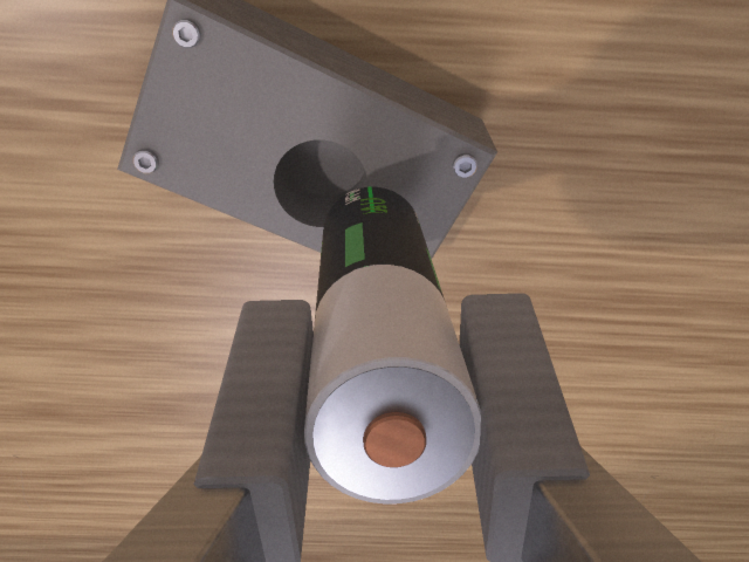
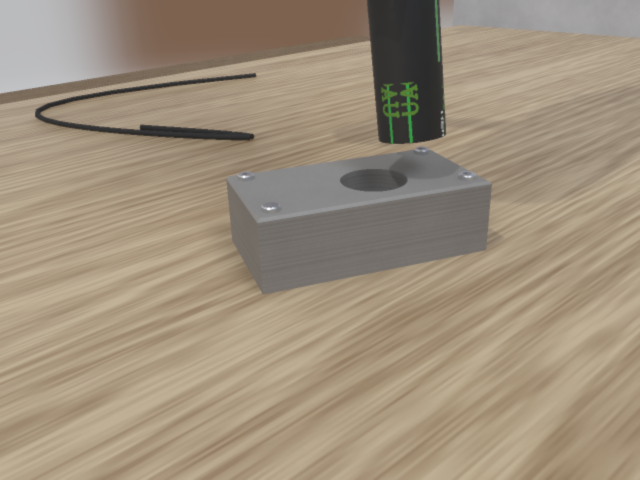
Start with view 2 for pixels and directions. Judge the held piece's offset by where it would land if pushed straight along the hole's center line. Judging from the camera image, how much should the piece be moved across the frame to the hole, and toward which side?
11.8 mm toward the left
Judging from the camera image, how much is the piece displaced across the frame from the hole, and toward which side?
11.8 mm toward the right
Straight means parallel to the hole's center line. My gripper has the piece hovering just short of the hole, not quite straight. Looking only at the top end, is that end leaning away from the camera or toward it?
Away from the camera.
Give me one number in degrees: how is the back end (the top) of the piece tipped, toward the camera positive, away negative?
-6°
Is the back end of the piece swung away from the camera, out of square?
Yes
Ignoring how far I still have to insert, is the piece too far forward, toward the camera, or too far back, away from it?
It's too far back.
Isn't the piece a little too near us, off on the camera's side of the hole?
No
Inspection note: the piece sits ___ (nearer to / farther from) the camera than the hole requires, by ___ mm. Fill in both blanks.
Farther from, 5.3 mm
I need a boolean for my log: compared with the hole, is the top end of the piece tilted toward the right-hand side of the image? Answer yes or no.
no
